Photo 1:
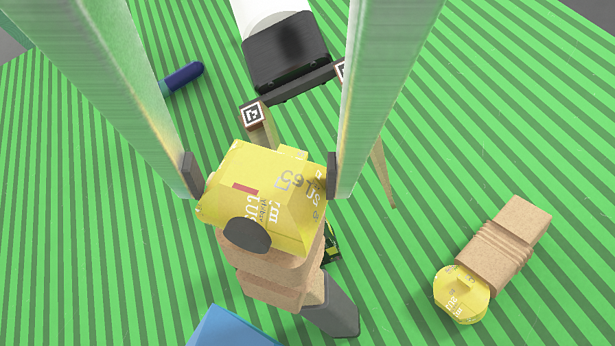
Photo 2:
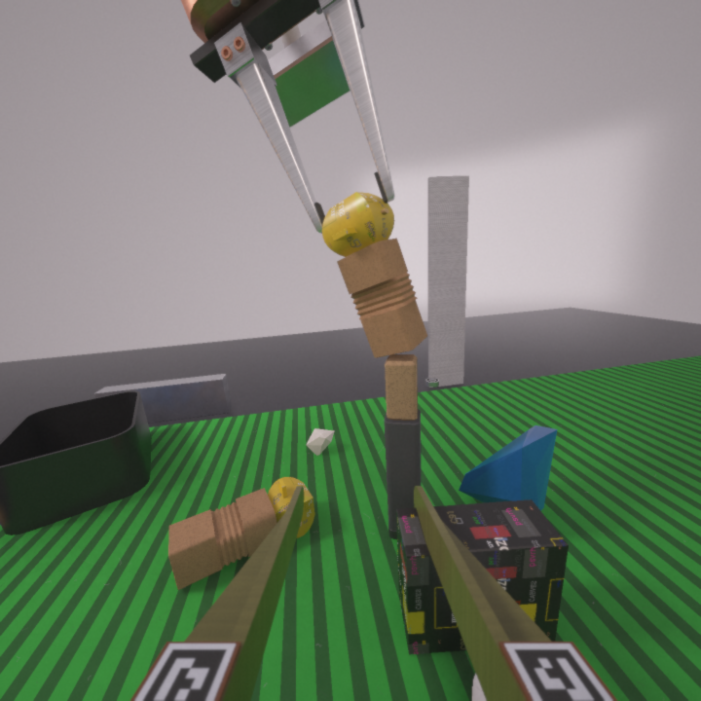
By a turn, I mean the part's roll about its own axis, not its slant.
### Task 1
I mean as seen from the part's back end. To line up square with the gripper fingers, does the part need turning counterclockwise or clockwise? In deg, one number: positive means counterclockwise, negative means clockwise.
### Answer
20.4
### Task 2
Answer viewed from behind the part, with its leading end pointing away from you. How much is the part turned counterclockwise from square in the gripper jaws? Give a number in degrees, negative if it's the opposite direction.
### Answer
-20.4
